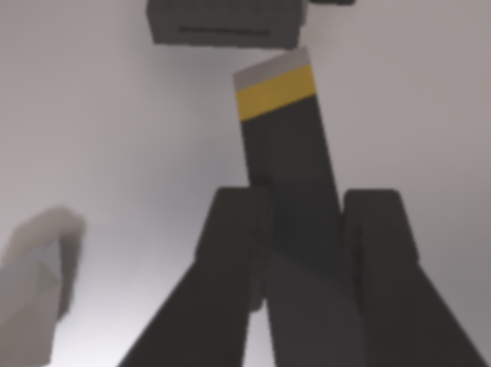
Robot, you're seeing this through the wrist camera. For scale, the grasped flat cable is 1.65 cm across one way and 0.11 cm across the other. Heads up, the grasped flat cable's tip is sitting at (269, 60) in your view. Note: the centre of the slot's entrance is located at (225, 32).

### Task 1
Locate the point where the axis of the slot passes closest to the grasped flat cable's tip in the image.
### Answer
(223, 52)

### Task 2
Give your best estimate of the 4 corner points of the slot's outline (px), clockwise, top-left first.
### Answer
(179, 27), (270, 31), (269, 36), (180, 32)

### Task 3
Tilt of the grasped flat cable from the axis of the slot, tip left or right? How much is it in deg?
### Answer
12 degrees left

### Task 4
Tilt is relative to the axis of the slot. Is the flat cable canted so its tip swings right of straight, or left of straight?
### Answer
Left

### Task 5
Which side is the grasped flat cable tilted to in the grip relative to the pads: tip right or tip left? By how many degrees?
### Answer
12 degrees left

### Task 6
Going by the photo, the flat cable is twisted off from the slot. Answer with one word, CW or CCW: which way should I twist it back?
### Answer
CW

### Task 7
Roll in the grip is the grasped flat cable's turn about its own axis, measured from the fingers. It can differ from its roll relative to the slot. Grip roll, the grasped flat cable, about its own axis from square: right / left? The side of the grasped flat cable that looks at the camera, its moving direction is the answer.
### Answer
Left

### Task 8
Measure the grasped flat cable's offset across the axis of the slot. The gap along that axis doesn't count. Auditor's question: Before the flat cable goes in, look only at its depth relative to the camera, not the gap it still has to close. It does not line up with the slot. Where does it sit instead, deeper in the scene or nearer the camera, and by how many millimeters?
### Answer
Deeper in the scene, 3 mm

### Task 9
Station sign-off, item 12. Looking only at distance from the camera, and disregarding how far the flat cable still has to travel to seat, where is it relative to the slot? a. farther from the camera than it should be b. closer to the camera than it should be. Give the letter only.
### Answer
a

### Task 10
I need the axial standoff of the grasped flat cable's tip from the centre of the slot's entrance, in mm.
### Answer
4

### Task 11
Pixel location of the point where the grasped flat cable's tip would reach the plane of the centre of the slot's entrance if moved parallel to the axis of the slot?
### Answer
(270, 40)
